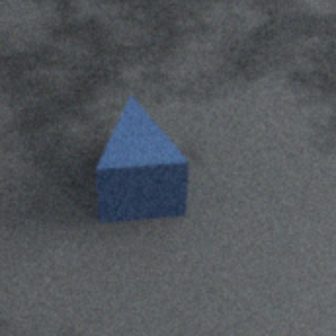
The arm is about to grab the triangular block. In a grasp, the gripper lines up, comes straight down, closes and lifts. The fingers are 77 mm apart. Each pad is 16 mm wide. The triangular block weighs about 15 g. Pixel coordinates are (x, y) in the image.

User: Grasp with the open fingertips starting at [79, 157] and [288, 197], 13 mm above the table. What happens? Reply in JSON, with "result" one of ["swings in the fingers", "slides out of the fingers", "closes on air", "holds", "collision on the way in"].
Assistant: {"result": "holds"}
